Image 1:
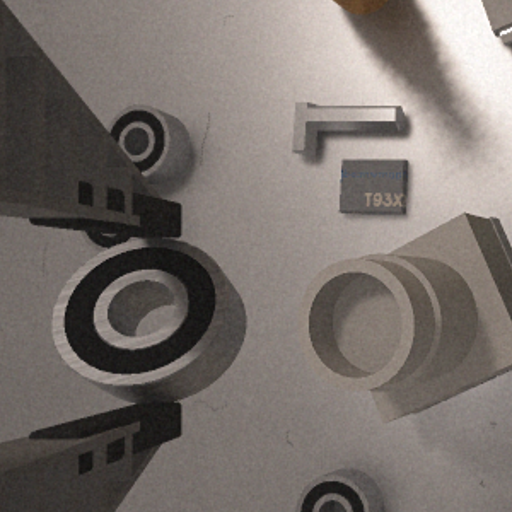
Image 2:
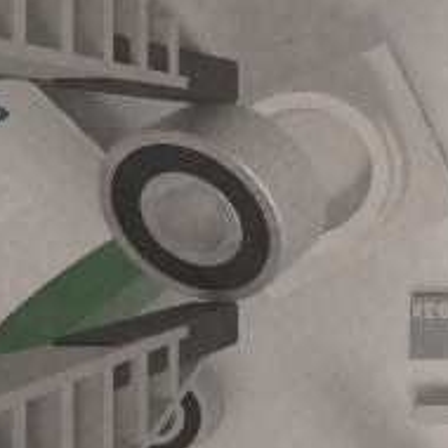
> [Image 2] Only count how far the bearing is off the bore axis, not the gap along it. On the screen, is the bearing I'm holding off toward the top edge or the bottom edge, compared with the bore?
bottom
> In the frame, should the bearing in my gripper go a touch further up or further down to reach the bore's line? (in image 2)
up
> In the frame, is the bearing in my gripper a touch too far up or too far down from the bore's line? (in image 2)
down
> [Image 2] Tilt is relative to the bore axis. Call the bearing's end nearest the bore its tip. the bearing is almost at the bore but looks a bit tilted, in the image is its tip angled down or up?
its tip is angled up.
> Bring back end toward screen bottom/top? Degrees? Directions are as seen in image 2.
Toward screen top, 25°
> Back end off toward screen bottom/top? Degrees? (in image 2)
Toward screen bottom, 25°
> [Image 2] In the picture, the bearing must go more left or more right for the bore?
More left
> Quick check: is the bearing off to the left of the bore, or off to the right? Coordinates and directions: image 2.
It's off to the right.
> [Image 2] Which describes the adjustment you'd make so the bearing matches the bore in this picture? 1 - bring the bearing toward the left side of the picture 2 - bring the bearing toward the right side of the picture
1
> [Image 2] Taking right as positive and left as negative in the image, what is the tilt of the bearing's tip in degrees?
21°
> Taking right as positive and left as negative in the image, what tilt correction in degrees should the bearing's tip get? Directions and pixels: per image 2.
-21°
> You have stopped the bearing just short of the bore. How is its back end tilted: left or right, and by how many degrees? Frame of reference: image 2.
Left, 21°
